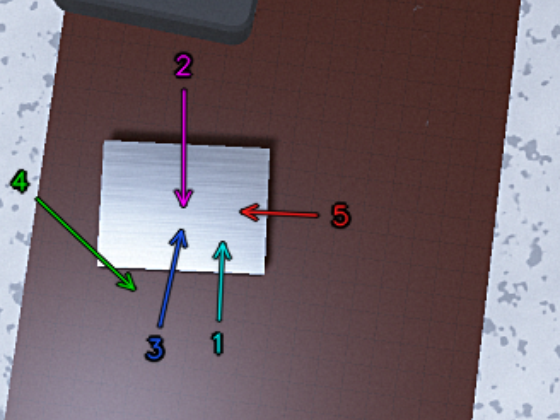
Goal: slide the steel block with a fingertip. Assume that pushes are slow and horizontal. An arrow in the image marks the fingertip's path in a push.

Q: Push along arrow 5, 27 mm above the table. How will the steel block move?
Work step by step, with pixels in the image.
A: The push goes from (316, 215) to (242, 211).
In the image, it goes mostly left.
The center of mass is at (183, 210).
The push's line passes through the center of mass.
Pushing left, through the center of mass, slides it with almost no turn.
Answer: It slides along with almost no turn.
